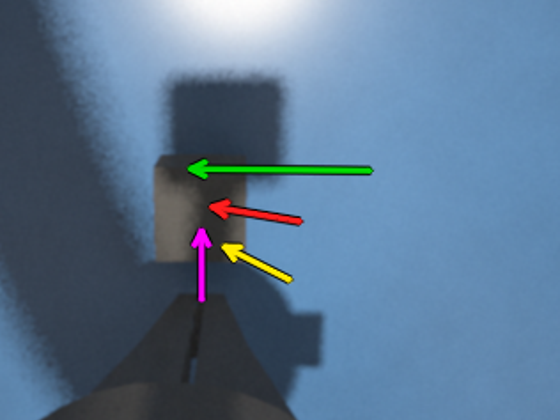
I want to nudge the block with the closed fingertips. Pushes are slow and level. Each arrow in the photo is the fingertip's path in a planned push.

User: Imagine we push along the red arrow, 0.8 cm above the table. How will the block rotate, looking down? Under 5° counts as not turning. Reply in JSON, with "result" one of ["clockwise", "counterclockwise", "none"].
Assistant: {"result": "none"}
